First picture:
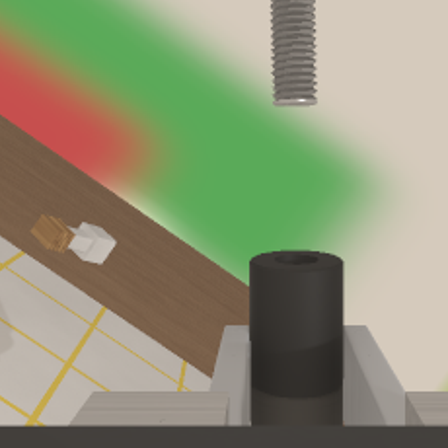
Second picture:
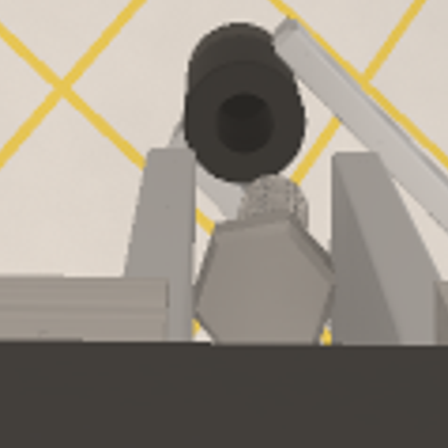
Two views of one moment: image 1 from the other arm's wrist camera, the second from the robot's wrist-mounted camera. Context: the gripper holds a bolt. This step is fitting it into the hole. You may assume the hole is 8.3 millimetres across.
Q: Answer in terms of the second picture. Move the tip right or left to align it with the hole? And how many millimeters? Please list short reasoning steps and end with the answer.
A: Tip at (274, 207), hole at (244, 123)
Gap along the axis ≈ 27.9 mm
Pushed straight in, it lands at (265, 149)
Its miss has a component of 20.6 px right
Scale that way ≈ 7.26 px/mm
Offset = 20.6 / 7.26 = 2.8 mm
Final answer: left, 2.8 mm
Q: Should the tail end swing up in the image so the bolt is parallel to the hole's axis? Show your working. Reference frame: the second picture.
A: Tip at (274, 207)
30 mm back along its center line: (265, 281)
If it were straight, that would be at (288, 299)
The difference has a component of 17.8 px up in the image
At about 10.53 px/mm, that's 17.8 / 10.53 = 1.7 mm
Its tail end leans asin(1.7 / 30) = 3° that way, so its tip points down in the image
Final answer: no
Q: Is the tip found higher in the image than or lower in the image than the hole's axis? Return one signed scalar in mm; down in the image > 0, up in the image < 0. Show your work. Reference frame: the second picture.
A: Tip at (274, 207), hole at (244, 123)
Gap along the axis ≈ 27.9 mm
Pushed straight in, it lands at (265, 149)
Its miss has a component of 25.9 px down in the image
Scale that way ≈ 7.3 px/mm
Offset = 25.9 / 7.3 = 3.5 mm
Final answer: 3.5
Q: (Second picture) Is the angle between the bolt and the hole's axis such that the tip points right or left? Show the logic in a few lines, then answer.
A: Tip at (274, 207)
30 mm back along its center line: (265, 281)
If it were straight, that would be at (288, 299)
The difference has a component of 23.6 px left
At about 10.5 px/mm, that's 23.6 / 10.5 = 2.2 mm
Its tail end leans asin(2.2 / 30) = 4° that way, so its tip points right
Final answer: right
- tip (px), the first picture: (294, 104)
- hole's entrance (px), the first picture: (296, 259)
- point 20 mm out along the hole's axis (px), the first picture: (296, 148)
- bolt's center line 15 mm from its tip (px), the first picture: (293, 17)
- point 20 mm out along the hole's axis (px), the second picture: (248, 160)
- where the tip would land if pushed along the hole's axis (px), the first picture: (294, 265)
